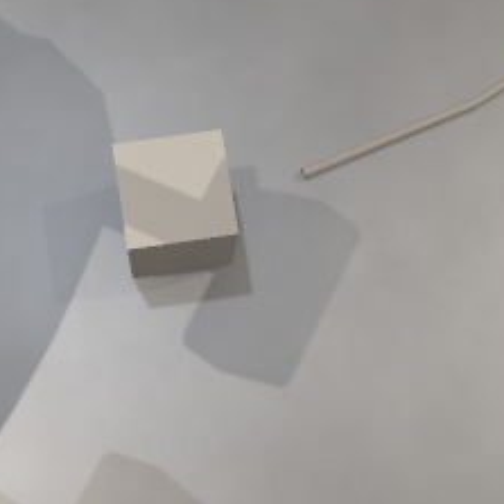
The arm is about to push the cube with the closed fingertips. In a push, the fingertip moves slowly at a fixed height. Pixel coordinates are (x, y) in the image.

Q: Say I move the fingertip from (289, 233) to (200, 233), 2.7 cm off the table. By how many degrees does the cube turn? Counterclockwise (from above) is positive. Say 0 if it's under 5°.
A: -37
